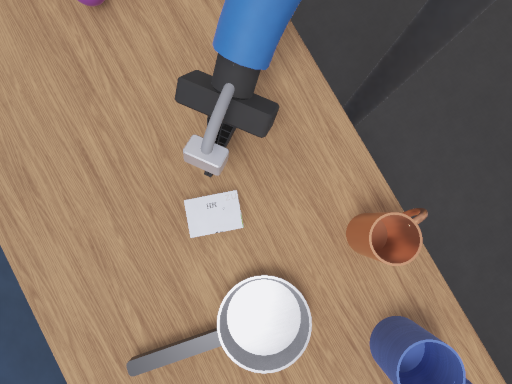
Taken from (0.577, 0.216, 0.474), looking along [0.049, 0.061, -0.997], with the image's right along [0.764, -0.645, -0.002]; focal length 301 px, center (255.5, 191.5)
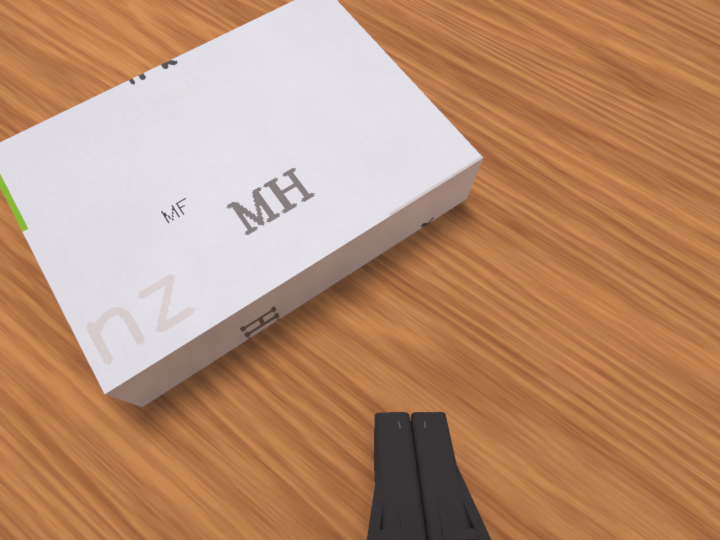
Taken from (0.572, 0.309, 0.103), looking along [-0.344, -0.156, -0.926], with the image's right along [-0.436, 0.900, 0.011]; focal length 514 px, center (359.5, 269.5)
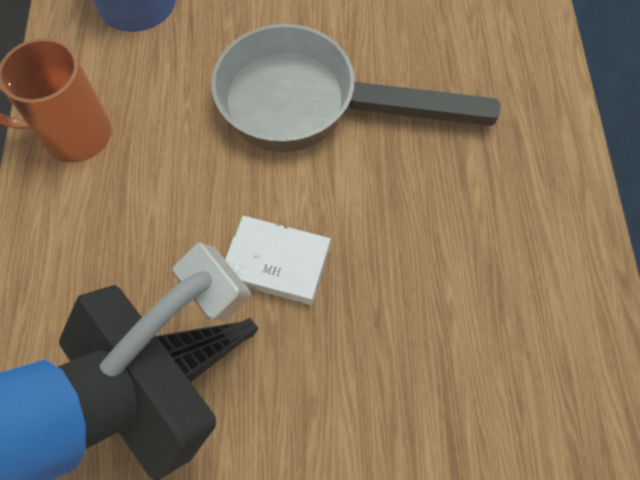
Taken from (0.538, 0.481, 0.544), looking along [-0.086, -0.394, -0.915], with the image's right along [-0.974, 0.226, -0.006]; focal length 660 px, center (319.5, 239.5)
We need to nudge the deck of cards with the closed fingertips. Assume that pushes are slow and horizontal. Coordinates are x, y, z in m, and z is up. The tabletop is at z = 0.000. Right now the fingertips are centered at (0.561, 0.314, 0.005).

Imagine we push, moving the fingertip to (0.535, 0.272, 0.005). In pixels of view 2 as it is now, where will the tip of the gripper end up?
(275, 227)

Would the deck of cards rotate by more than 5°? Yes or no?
No

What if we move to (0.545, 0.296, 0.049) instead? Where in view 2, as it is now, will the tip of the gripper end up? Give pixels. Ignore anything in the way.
(356, 201)

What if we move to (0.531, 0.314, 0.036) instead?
(512, 224)
